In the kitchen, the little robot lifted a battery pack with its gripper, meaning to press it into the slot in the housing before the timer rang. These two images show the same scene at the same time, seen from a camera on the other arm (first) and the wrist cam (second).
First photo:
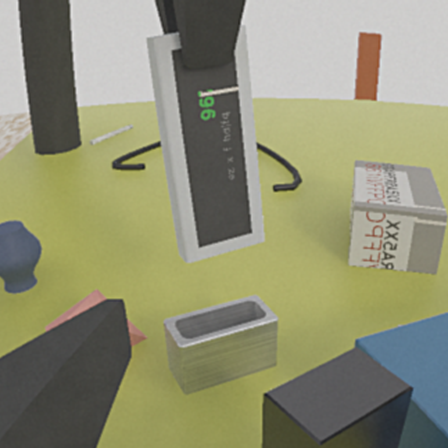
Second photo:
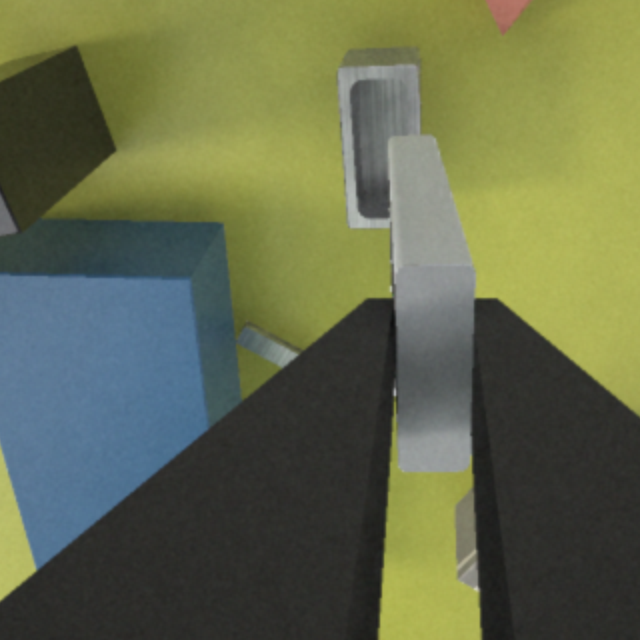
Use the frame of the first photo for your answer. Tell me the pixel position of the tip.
(222, 247)
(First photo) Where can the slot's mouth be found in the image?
(220, 318)
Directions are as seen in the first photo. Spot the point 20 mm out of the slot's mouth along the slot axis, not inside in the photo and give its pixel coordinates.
(219, 276)
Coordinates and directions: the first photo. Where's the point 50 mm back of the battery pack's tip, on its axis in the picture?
(206, 123)
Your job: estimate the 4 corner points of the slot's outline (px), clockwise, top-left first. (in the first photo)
(171, 321), (253, 299), (269, 316), (184, 340)
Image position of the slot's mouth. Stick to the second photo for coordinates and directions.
(381, 151)
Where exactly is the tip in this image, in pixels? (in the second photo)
(412, 207)
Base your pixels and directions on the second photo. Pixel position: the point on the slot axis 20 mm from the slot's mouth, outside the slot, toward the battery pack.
(376, 176)
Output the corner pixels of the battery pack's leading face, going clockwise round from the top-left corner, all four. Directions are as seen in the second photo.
(388, 135), (436, 134), (435, 273), (390, 274)
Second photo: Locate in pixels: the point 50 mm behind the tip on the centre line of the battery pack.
(422, 285)
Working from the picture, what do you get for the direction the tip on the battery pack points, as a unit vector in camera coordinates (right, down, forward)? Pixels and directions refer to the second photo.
[0.00, -0.44, 0.90]
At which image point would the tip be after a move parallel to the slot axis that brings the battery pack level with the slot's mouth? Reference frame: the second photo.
(414, 170)
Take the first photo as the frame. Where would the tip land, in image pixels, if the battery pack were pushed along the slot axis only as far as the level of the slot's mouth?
(223, 305)
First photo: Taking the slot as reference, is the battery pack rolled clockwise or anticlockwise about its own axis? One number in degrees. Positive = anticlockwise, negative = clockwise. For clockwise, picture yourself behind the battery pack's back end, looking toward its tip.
-1
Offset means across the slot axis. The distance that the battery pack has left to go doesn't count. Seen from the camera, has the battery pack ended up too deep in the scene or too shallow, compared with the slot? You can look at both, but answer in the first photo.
Too deep
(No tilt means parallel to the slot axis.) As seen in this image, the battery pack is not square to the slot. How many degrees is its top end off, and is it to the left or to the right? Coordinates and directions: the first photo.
5 degrees, to the left
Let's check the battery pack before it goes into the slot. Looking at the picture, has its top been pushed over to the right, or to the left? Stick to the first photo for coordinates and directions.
Left
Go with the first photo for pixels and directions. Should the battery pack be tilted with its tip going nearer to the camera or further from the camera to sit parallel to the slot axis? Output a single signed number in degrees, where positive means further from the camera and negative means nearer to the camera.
2
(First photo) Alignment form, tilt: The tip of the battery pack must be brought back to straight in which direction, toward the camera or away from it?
The tip must be brought back 2° away from the camera.
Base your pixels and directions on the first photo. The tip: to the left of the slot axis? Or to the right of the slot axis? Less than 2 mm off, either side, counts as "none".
none
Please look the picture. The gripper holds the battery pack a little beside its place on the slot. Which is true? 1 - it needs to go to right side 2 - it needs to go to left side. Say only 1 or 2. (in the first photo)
2
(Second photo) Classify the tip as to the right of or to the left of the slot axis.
Right
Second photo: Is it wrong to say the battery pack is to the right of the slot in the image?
No
